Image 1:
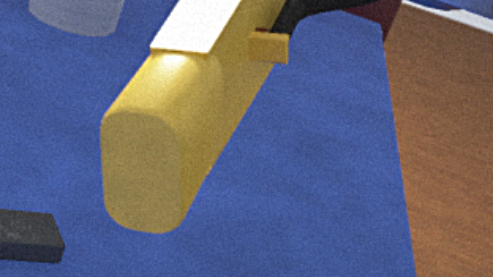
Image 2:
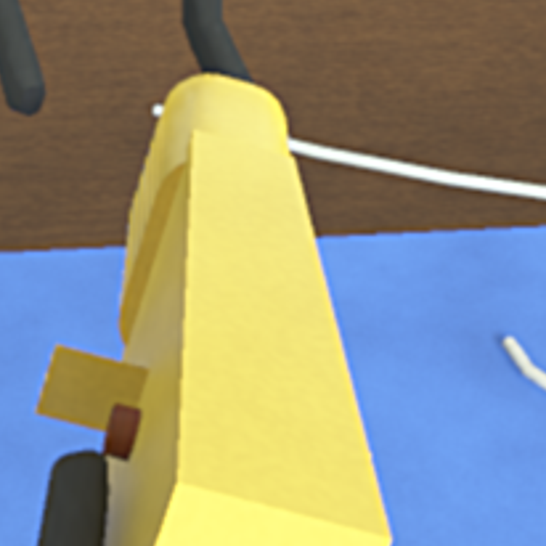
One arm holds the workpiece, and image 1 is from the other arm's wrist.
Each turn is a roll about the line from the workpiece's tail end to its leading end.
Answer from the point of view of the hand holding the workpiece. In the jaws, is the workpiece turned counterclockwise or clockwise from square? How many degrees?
17 degrees clockwise

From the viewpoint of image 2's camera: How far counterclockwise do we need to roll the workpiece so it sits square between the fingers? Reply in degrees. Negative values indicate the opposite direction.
17

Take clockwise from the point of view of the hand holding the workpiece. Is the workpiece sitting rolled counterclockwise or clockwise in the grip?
clockwise

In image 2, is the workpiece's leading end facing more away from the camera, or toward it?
away
